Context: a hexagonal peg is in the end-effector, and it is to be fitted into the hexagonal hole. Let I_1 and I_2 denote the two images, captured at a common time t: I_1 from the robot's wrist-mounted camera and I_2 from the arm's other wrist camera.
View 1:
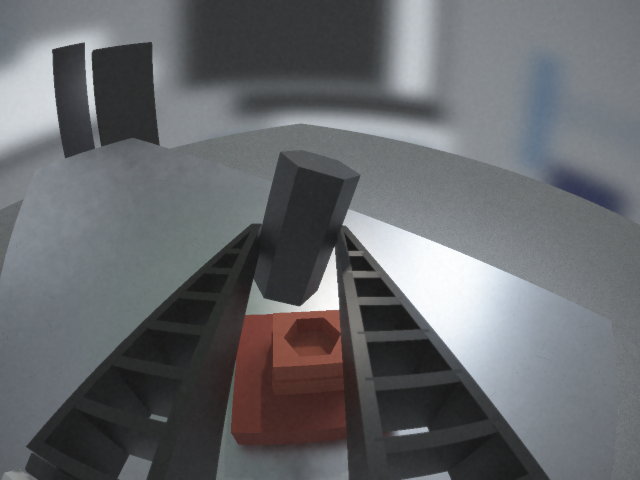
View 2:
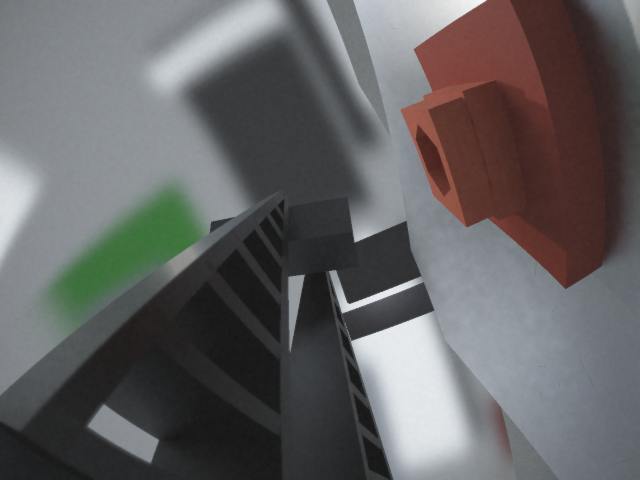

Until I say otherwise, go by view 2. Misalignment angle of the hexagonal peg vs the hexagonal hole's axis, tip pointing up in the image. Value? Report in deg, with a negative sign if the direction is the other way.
-14.3
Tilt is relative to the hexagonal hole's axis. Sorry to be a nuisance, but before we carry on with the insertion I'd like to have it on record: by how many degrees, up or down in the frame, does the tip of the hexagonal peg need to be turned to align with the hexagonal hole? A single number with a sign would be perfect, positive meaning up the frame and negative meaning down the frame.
+14.3°
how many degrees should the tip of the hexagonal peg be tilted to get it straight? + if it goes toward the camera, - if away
+5.5°
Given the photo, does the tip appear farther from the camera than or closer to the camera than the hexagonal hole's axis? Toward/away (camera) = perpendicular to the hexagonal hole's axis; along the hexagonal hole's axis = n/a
farther
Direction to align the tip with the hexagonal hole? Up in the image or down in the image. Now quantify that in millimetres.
14 mm up
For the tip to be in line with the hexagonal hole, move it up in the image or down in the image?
up
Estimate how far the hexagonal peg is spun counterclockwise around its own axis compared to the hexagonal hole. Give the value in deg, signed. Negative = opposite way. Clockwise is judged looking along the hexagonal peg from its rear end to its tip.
-6.3
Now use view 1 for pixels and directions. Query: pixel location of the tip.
[284, 283]
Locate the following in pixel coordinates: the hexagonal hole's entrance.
[312, 335]
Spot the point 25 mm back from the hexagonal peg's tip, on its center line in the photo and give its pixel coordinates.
[297, 240]
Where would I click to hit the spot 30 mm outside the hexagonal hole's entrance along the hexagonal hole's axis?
[313, 298]
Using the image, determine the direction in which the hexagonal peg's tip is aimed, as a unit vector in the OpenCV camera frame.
[-0.29, 0.84, 0.46]
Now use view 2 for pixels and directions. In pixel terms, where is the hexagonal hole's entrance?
[432, 161]
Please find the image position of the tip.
[352, 231]
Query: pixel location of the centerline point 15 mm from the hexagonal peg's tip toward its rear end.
[319, 237]
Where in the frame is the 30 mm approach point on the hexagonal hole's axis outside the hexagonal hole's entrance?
[367, 188]
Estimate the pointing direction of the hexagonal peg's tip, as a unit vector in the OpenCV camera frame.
[0.98, -0.15, -0.12]
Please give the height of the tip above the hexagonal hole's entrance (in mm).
43
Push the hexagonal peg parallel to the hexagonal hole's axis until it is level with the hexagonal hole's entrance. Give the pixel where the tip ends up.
[443, 192]
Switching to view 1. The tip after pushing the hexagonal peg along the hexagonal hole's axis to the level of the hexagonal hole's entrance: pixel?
[288, 340]
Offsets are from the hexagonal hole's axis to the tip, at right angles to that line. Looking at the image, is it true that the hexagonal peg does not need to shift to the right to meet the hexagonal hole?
No
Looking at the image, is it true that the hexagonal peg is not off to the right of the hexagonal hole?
Yes
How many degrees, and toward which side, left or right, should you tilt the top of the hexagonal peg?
15.3 degrees, left
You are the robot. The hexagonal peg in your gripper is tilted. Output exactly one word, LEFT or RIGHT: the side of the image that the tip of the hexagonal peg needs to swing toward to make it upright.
RIGHT
